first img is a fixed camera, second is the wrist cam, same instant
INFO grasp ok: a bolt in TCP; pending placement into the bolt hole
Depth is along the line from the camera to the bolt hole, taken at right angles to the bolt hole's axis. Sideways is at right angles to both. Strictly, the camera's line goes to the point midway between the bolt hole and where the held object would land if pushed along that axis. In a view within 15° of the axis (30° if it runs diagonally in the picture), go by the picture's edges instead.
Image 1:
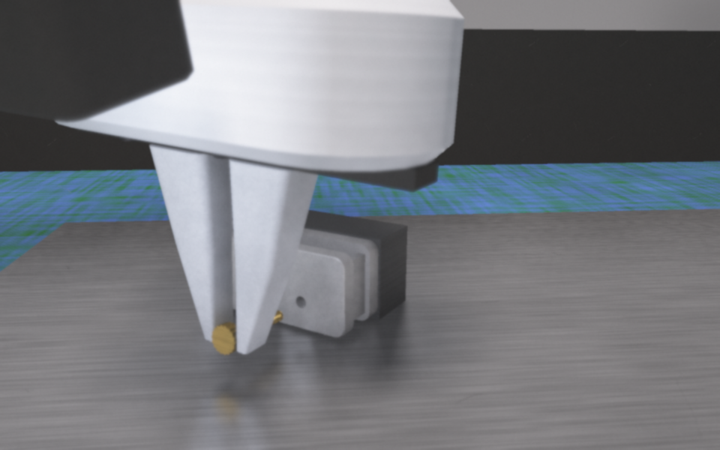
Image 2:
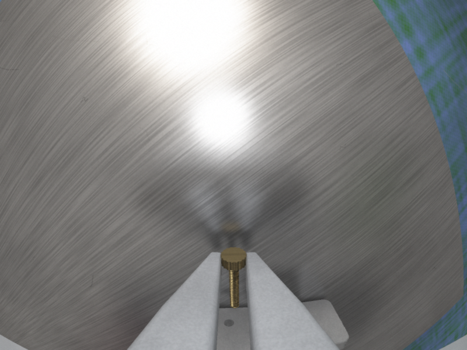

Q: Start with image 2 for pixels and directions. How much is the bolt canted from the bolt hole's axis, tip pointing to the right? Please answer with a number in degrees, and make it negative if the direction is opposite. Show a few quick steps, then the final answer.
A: Tip at x=234, y=305
20 mm back along its center line: x=233, y=272
If it were straight, that would be at x=234, y=269
The difference has a component of 0.8 px to the left
At about 2.56 px/mm, that's 0.8 / 2.56 = 0.3 mm
Its rear end leans asin(0.3 / 20) = 1° that way, so its tip points to the right
So: 1
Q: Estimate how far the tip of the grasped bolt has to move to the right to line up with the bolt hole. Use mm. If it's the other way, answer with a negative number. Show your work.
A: Tip at x=234, y=305, bolt hole at x=228, y=322
Gap along the axis ≈ 9.5 mm
Pushed straight in, it lands at x=234, y=319
Its miss has a component of 5.7 px to the right
Scale that way ≈ 2.21 px/mm
Offset = 5.7 / 2.21 = 2.6 mm
So: -2.6
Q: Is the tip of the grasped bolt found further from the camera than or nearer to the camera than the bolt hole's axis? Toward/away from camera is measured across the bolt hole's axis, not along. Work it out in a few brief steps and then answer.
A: Image 2: tip at x=234, y=305, bolt hole at x=228, y=322
Image 1: tip at x=279, y=315, bolt hole at x=300, y=302
Let g be the gap along the axis, d the offset away from image 2's camera, and s the offset to the right in image 2
s ≈ 2.6 mm
In image 2 it looks 8.0 mm out along the axis: 0.67 g + 0.74 d - 0.01 s = 8.0
In image 1 it looks 0.3 mm across the axis (down is positive): 0.79 d - 0.61 s = 0.3
Solving: g = 9.3 mm, d = 2.4 mm
So: Further
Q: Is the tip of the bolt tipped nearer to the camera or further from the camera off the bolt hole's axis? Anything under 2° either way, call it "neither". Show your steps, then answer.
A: Tip at x=234, y=305
20 mm back along its center line: x=233, y=272
If it were straight, that would be at x=234, y=269
The difference has a component of 2.9 px nearer to the camera
At about 1.46 px/mm, that's 2.9 / 1.46 = 2.0 mm
Its rear end leans asin(2.0 / 20) = 6° that way, so its tip points further from the camera
So: Further
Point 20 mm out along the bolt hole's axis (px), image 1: x=265, y=322
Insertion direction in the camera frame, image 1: [0.51, -0.23, 0.83]
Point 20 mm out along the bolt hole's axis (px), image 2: x=228, y=291
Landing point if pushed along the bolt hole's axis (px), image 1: x=295, y=306
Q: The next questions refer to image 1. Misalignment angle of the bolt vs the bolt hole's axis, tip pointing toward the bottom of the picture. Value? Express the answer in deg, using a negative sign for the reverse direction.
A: 4
